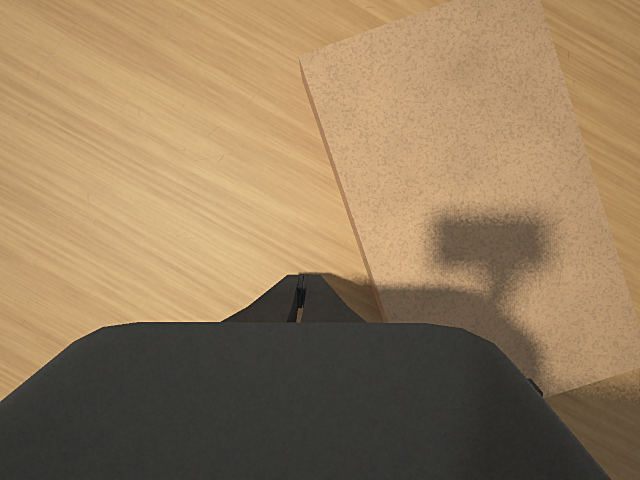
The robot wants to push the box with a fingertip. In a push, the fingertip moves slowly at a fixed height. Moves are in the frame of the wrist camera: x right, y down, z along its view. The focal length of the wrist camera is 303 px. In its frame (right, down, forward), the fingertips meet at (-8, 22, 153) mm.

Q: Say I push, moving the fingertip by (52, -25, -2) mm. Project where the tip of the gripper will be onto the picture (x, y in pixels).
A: (409, 234)

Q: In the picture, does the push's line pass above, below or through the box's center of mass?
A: Through it

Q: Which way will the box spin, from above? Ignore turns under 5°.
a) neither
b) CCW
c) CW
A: a
